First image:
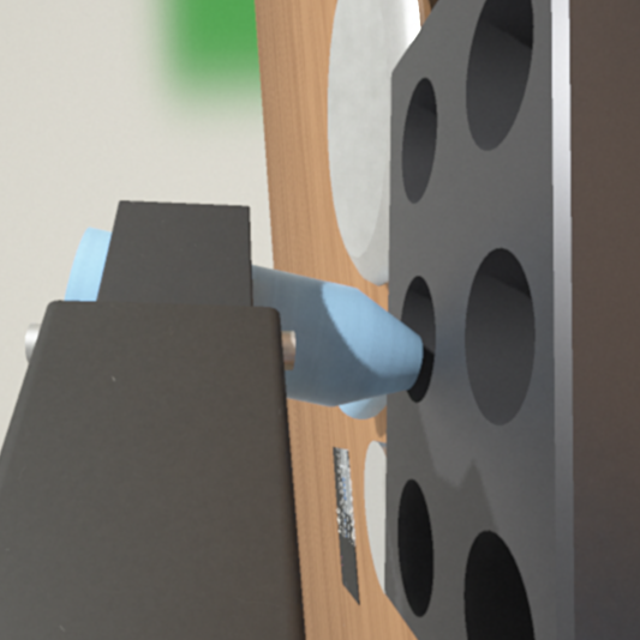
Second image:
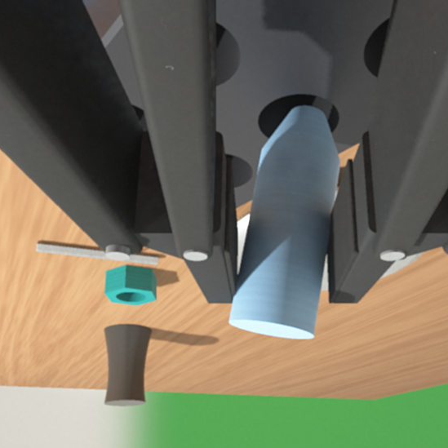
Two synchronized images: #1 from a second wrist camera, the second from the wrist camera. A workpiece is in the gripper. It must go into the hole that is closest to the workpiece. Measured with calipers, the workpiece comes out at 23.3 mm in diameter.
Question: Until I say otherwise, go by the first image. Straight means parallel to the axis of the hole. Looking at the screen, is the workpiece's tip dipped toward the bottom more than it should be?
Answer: Yes
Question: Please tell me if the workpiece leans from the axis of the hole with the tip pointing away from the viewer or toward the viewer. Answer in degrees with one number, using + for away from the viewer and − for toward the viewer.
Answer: +4
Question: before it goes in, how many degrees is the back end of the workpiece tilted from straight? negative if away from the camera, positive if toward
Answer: +4°
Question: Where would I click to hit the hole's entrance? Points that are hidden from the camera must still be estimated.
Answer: (416, 338)
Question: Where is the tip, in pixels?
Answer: (411, 362)
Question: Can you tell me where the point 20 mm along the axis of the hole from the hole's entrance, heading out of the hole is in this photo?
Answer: (314, 335)
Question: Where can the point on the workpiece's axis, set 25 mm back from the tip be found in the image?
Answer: (286, 334)
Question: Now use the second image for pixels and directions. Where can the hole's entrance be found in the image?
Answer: (298, 121)
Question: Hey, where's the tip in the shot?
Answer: (307, 116)
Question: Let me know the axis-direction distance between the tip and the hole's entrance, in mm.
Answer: 1.2
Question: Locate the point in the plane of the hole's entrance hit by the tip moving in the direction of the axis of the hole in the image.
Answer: (307, 113)
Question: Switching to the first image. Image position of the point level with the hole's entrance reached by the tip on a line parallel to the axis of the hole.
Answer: (417, 362)
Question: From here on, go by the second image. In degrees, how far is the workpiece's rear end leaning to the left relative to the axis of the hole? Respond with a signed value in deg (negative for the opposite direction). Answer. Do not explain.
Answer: +10
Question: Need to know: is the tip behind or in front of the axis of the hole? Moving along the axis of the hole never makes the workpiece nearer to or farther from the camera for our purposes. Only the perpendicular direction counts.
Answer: In front
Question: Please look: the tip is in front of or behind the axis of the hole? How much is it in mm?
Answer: 3.6 mm in front
